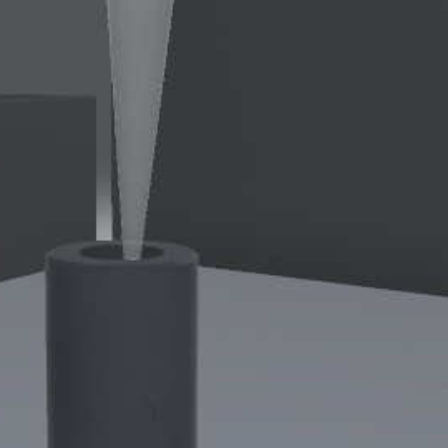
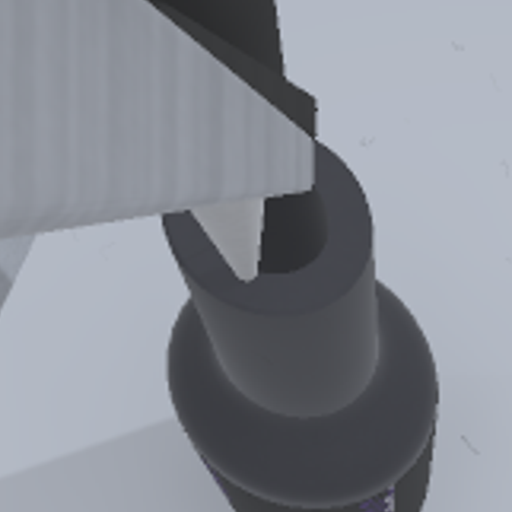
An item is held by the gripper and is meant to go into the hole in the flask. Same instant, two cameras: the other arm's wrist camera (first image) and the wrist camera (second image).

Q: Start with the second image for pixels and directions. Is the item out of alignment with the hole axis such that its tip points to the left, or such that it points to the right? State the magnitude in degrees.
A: 0 degrees

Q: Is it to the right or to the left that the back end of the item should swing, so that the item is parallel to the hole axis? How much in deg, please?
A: 0 degrees
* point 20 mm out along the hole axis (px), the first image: x=121, y=61
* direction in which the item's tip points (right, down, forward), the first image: [-0.02, 0.99, 0.16]

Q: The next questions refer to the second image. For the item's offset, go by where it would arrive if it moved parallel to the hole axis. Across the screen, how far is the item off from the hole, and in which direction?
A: 2.8 mm to the left

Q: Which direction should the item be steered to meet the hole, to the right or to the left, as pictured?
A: It should be steered to the right.

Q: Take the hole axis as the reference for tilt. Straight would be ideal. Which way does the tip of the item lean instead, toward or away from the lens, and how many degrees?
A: Away from the lens, 2°
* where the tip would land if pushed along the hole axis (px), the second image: x=246, y=271
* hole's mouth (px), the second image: x=268, y=218

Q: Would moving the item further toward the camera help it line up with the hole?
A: No
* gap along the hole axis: 0.0002 m
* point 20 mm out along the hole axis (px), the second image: x=245, y=116
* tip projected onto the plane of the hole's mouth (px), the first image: x=131, y=260
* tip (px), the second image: x=245, y=270
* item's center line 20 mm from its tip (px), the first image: x=138, y=59
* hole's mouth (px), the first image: x=121, y=251
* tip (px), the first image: x=131, y=258

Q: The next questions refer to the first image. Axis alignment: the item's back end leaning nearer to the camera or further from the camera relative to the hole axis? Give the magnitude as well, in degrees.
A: nearer, 1 degree

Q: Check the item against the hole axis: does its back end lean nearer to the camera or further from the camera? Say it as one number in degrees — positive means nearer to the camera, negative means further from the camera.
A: 1

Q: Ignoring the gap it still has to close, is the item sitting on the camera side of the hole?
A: Yes

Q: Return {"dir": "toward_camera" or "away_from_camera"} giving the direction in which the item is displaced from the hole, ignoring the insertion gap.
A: {"dir": "toward_camera"}
